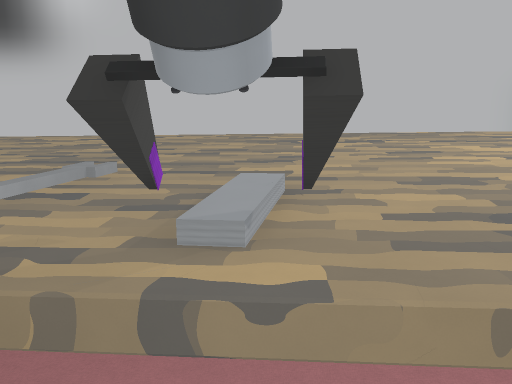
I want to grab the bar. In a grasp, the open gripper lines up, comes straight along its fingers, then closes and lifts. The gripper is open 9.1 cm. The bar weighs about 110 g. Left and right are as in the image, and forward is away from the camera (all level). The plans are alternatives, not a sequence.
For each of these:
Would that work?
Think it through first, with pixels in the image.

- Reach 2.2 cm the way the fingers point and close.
Open fingertips: [167, 205] and [302, 205]
Their height above the table: 1.5 cm
Way in: clear.
The fingers overlap it by 0.6 cm from their tips.
Width at the pads: 4.1 cm
Once gripped, the pads press on it about 5° from head-on.
Weight: about 110 g
Center of mass: [242, 201]
The pads can hold that.
Answer: Yes

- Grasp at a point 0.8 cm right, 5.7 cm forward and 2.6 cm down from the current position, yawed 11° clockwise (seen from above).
Open fingertips: [189, 201] and [305, 205]
Their height above the table: 0.7 cm
Way in: clear.
The fingers overlap it by 1.6 cm from their tips.
Width at the pads: 4.3 cm
Once gripped, the pads press on it about 5° from head-on.
Weight: about 110 g
Center of mass: [242, 201]
The pads can hold that.
Answer: Yes

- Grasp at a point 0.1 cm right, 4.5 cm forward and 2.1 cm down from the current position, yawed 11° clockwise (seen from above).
Open fingertips: [178, 197] and [297, 201]
Their height above the table: 1.2 cm
Way in: clear.
The fingers overlap it by 1.0 cm from their tips.
Width at the pads: 4.2 cm
Once gripped, the pads press on it about 5° from head-on.
Weight: about 110 g
Center of mass: [242, 201]
The pads can hold that.
Answer: Yes

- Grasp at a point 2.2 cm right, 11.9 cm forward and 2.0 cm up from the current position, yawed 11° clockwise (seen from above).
Open fingertips: [212, 135] and [315, 135]
Their height above the table: 5.3 cm
Way in: clear.
Between the pads: nothing. They close 4.0 cm short of it.
Answer: No

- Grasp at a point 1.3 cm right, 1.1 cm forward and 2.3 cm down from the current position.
Open fingertips: [185, 212] and [321, 212]
Their height above the table: 1.0 cm
Way in: clear.
The fingers overlap it by 1.2 cm from their tips.
Width at the pads: 4.1 cm
Once gripped, the pads press on it head-on.
Weight: about 110 g
Center of mass: [242, 201]
The pads can hold that.
Answer: Yes

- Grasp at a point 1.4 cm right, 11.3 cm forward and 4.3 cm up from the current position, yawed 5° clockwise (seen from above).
Open fingertips: [200, 109] and [307, 107]
Their height above the table: 7.6 cm
Way in: clear.
Between the pads: nothing. They close 6.8 cm short of it.
Answer: No
